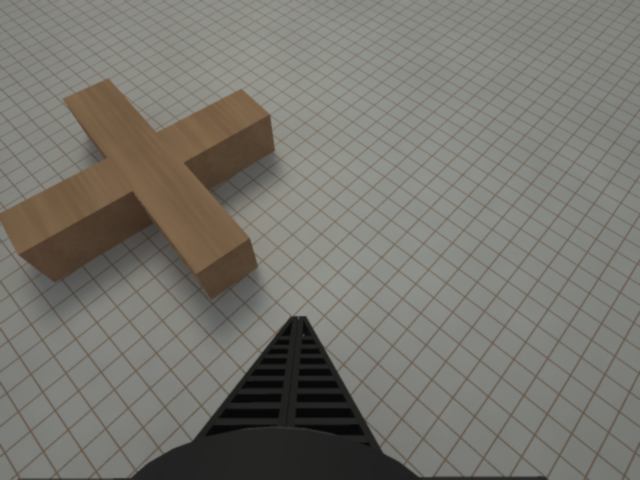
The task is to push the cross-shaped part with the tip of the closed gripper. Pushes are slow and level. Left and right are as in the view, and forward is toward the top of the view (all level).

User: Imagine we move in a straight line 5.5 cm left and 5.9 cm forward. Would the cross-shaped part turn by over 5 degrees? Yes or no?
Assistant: No

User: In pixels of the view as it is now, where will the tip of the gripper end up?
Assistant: (186, 203)

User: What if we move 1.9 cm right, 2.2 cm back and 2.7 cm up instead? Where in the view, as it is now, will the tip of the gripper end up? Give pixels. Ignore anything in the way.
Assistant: (352, 360)

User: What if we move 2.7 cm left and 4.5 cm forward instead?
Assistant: (242, 227)
